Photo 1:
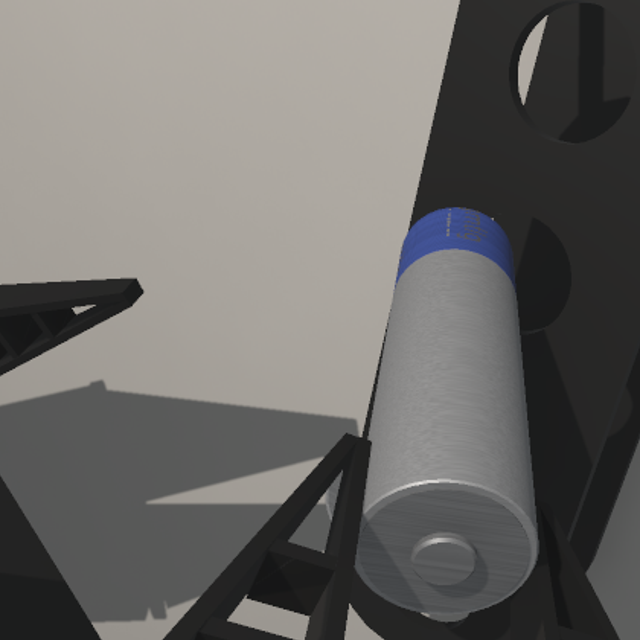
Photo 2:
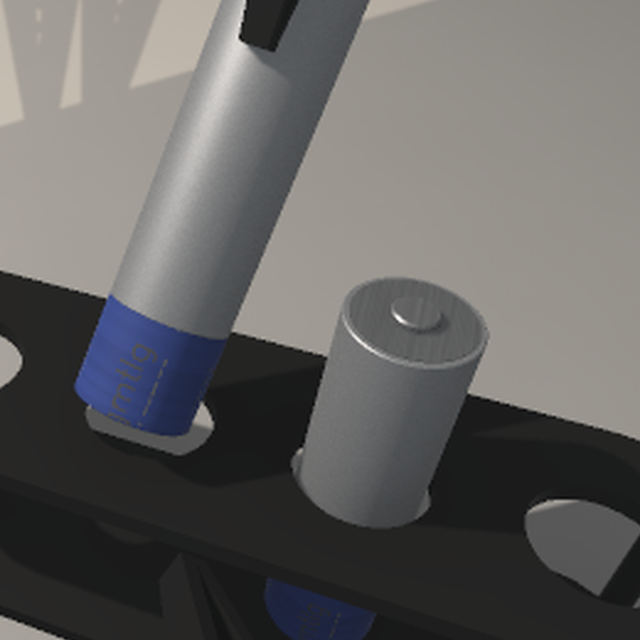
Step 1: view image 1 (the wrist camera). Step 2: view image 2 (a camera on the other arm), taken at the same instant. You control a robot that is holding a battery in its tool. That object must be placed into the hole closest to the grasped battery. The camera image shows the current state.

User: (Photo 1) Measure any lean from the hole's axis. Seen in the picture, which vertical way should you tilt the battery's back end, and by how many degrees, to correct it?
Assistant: Up, 25°

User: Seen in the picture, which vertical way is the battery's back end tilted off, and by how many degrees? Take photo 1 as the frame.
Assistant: Down, 25°

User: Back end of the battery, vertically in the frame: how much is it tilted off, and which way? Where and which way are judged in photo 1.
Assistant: 25°, down

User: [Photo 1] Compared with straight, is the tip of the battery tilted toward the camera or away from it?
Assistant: The tip is tilted 20° away from the camera.

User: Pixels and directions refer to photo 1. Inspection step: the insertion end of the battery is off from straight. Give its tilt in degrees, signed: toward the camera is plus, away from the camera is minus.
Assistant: -20°

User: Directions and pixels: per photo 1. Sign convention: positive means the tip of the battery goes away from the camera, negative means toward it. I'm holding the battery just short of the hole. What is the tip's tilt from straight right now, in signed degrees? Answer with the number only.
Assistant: 20

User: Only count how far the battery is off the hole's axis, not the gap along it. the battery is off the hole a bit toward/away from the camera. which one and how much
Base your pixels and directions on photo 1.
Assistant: away, 5 mm

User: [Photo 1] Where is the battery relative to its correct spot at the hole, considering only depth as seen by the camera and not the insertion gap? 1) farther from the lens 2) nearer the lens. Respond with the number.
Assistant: 1

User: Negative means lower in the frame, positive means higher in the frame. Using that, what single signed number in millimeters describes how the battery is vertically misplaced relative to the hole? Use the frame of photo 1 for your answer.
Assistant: +6 mm

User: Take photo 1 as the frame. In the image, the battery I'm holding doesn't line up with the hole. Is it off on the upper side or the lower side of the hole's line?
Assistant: upper

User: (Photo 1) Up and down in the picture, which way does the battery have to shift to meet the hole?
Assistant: Down
